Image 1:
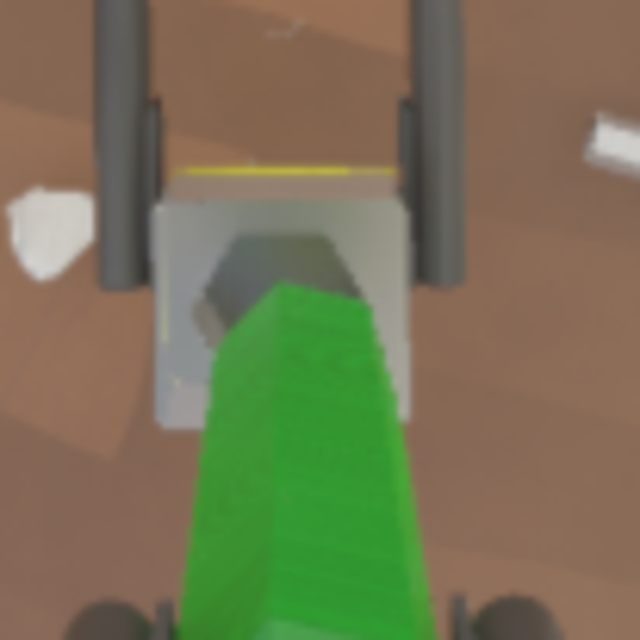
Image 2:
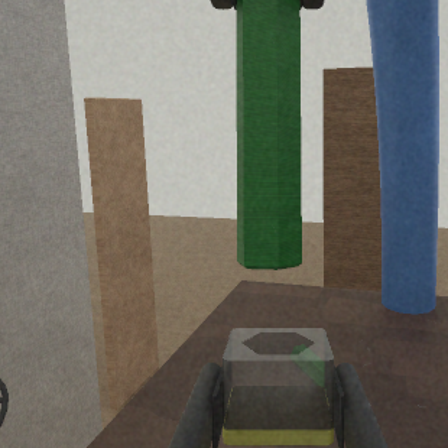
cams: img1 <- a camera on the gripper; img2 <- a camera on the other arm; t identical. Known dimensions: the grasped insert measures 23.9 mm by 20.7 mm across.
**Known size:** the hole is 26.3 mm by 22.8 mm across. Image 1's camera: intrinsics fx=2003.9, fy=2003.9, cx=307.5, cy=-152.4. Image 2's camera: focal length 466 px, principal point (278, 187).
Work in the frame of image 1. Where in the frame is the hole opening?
(281, 313)
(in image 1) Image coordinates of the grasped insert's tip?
(304, 366)
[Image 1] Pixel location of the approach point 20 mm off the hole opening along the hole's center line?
(279, 349)
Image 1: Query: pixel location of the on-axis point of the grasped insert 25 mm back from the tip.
(306, 431)
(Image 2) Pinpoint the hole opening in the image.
(278, 342)
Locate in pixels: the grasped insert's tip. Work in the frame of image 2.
(269, 265)
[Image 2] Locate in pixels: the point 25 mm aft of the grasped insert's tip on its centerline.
(268, 195)
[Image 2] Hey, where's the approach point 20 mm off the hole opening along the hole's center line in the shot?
(278, 286)
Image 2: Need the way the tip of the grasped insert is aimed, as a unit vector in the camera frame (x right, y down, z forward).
[0.01, 1.00, -0.02]
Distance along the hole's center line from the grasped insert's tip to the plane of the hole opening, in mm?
27.4 mm
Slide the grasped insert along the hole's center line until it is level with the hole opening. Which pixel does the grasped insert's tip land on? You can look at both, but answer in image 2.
(269, 342)
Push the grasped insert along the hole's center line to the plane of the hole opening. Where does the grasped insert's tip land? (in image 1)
(304, 316)
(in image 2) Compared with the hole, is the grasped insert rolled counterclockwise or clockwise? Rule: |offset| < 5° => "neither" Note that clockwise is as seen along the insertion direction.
clockwise
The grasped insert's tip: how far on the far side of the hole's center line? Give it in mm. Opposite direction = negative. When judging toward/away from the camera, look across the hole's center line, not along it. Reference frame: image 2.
0.5
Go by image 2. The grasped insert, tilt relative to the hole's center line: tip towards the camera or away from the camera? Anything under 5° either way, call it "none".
none
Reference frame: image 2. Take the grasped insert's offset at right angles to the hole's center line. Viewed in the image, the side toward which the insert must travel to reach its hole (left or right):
Right
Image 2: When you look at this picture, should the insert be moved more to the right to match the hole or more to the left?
right
